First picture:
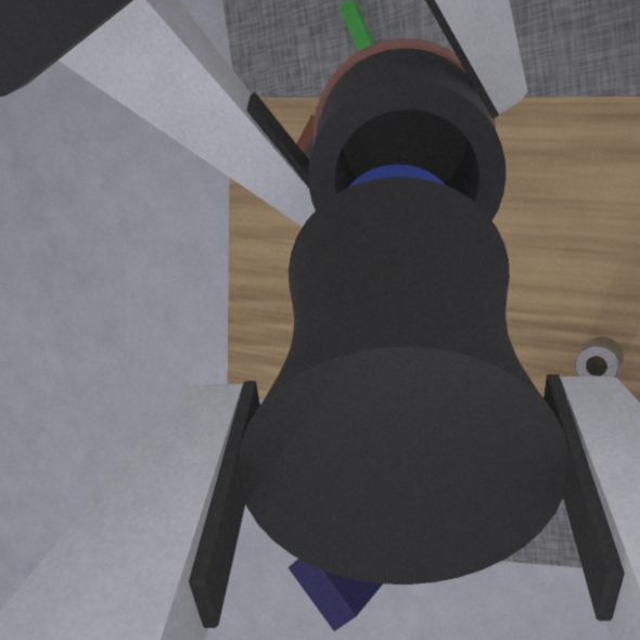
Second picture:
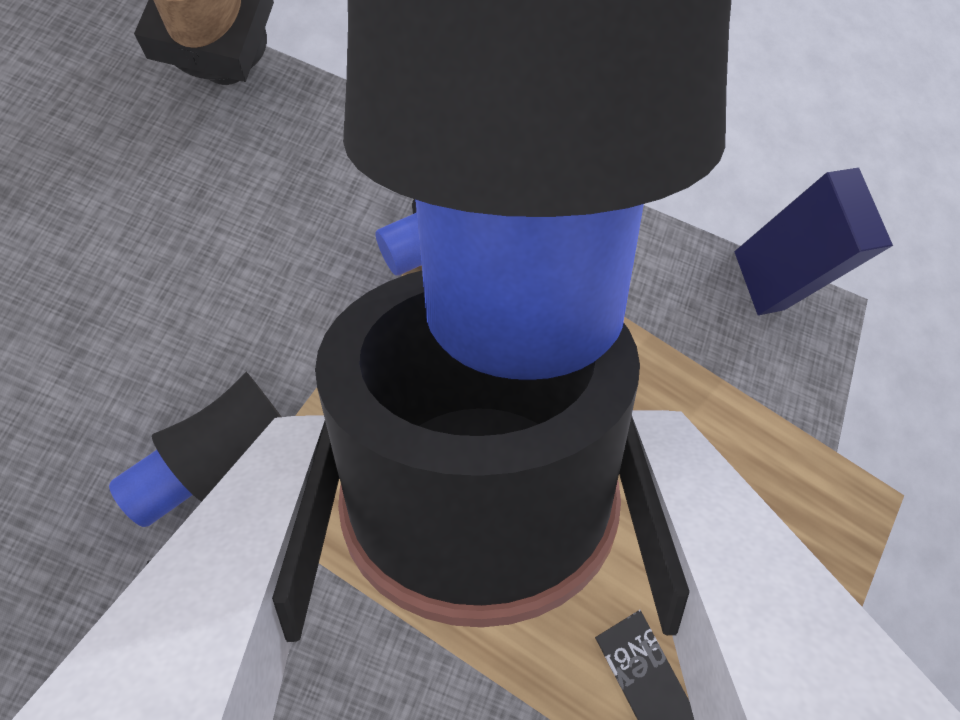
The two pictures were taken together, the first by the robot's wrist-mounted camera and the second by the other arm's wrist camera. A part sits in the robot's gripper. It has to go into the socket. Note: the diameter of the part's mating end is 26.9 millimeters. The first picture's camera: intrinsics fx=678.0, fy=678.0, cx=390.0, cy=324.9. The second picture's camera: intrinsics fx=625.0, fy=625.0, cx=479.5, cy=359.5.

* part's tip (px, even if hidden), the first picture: (397, 221)
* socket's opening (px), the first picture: (407, 182)
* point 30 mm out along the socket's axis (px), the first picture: (410, 249)
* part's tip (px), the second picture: (524, 316)
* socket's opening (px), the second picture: (477, 348)
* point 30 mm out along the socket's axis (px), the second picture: (473, 118)
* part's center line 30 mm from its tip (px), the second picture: (532, 93)
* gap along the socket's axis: 0.4 mm
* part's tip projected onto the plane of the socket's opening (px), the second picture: (523, 318)
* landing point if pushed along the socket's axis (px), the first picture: (397, 220)
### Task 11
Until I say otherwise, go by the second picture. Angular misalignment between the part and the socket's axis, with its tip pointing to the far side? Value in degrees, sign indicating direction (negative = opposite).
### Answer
1
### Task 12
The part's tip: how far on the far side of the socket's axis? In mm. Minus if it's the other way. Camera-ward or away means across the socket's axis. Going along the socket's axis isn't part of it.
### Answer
6.8
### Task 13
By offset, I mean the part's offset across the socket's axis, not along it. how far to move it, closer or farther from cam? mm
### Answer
closer, 6.8 mm
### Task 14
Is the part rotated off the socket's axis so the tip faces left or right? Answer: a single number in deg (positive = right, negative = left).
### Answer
0
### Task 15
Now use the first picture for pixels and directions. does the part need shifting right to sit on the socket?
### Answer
yes
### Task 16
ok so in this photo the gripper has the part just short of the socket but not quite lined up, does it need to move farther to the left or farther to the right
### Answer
farther to the right
